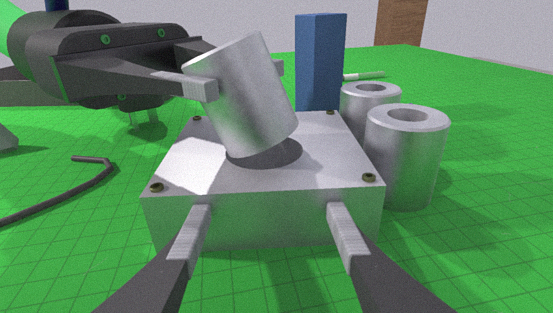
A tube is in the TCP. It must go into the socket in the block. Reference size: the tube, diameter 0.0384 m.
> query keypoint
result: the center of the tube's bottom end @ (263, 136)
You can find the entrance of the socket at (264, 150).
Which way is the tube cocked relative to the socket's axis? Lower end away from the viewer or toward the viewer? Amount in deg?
Toward, 5°
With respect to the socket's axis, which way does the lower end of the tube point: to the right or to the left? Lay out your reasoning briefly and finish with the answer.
Lower end at (263, 136)
30 mm back along its center line: (235, 80)
If it were straight, that would be at (259, 76)
The difference has a component of 24.1 px to the left
At about 2.2 px/mm, that's 24.1 / 2.2 = 11.0 mm
Its upper end leans asin(11.0 / 30) = 22° that way, so its lower end points to the right
Answer: Right
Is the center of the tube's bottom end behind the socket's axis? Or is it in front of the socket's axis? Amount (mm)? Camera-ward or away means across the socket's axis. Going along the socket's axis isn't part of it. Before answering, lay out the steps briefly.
Lower end at (263, 136), socket at (264, 150)
Gap along the axis ≈ 7.3 mm
Pushed straight in, it lands at (263, 149)
Its miss has a component of 0.1 px away from the viewer
Scale that way ≈ 0.87 px/mm
Offset = 0.1 / 0.87 = 0.1 mm
Answer: Behind, 0.1 mm
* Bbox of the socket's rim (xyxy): [225, 134, 303, 169]
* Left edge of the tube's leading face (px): (228, 151)
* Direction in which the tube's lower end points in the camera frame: [0.40, 0.84, 0.37]
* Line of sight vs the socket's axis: 63°
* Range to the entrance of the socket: 15.0 cm
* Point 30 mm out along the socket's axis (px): (260, 92)
